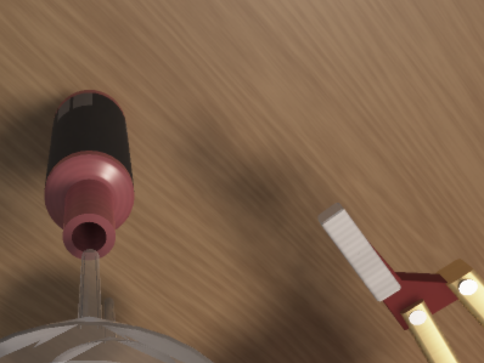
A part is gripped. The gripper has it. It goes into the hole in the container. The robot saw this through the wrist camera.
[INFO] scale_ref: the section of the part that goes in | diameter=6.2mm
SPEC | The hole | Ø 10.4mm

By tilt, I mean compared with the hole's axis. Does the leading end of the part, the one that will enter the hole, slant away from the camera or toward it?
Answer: toward
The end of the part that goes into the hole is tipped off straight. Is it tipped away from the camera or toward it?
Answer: toward
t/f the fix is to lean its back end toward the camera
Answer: true
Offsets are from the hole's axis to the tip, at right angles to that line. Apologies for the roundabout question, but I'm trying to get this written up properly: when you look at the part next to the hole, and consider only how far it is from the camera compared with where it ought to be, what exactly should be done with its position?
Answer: Move it closer to the camera
